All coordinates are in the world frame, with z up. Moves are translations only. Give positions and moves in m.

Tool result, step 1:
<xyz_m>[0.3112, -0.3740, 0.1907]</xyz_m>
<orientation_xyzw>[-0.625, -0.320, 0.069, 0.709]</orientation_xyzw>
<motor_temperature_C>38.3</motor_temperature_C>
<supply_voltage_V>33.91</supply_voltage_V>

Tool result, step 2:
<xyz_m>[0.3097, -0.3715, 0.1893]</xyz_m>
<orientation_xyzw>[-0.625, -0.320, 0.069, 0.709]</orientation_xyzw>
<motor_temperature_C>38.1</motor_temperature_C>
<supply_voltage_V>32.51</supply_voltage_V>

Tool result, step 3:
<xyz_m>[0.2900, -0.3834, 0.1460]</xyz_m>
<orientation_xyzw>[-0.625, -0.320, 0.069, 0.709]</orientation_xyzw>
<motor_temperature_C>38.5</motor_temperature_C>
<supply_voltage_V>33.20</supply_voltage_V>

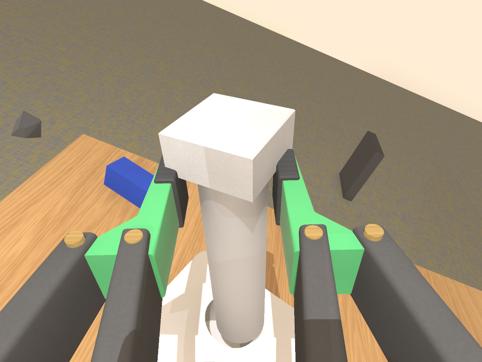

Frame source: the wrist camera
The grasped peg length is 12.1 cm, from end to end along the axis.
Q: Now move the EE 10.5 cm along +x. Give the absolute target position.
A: [0.3950, -0.3834, 0.1460]

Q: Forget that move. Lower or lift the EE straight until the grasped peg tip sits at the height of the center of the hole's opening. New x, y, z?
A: [0.2900, -0.3834, 0.1419]

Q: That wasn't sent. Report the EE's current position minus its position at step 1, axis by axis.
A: [-0.0212, -0.0094, -0.0447]
